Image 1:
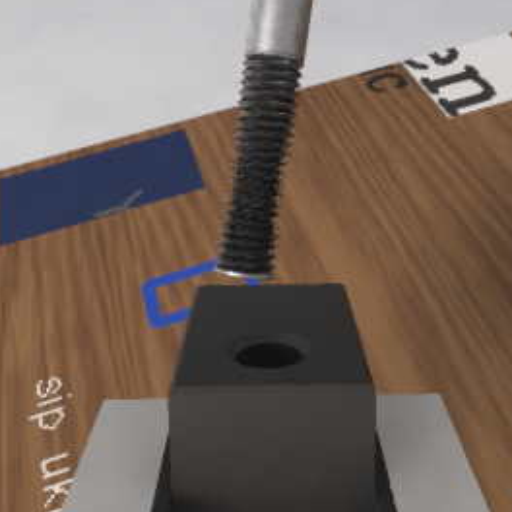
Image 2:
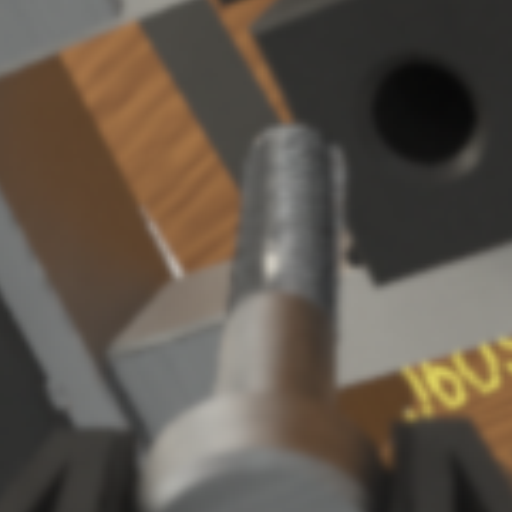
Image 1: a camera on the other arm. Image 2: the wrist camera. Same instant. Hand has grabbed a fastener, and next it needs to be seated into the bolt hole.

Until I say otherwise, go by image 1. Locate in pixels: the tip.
[243, 274]
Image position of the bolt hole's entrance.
[268, 348]
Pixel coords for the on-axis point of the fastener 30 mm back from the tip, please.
[276, 40]
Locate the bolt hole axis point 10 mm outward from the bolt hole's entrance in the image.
[267, 278]
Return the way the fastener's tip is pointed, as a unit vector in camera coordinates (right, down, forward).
[-0.14, 0.99, -0.07]
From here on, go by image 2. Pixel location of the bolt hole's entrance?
[420, 119]
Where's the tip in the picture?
[295, 167]
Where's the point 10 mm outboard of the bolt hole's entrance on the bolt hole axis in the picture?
[387, 164]
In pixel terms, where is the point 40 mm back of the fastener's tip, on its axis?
[271, 440]
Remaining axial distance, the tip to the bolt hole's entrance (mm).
13 mm
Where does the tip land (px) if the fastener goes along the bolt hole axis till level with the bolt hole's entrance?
[341, 111]
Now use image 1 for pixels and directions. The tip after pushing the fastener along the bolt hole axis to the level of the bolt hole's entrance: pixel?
[245, 369]
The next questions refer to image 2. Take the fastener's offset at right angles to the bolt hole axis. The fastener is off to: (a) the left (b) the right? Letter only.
a
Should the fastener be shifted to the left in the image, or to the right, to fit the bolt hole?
It should be shifted to the right.
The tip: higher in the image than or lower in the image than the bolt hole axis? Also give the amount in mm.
0 mm
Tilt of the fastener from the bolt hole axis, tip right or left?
Left
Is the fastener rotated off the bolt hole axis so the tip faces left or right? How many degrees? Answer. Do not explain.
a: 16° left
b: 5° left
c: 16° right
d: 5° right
a
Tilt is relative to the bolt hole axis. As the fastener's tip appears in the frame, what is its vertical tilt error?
Tip tilted up
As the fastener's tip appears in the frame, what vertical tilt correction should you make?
Tip tilted down
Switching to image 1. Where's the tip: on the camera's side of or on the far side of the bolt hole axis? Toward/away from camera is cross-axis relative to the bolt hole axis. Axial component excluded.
Camera's side
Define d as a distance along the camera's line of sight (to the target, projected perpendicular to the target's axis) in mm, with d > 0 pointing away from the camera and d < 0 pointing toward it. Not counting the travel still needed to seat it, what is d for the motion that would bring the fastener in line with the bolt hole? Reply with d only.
6
